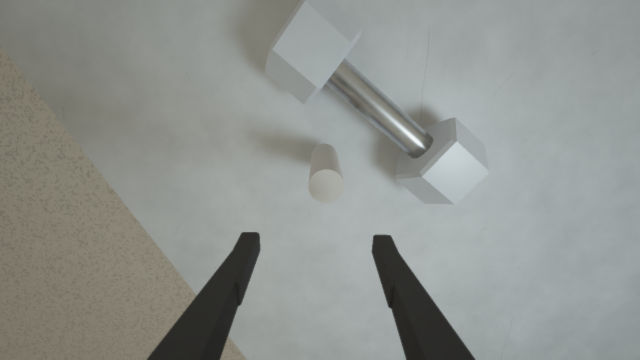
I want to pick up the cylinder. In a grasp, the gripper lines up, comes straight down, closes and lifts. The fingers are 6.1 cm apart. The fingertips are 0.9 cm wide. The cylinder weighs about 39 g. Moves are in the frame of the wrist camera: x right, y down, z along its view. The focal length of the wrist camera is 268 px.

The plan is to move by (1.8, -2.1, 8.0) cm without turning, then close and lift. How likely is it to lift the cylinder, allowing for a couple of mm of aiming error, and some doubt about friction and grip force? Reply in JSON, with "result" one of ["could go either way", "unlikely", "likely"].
{"result": "unlikely"}

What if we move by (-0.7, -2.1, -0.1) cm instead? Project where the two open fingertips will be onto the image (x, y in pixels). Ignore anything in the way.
(247, 203) and (359, 205)
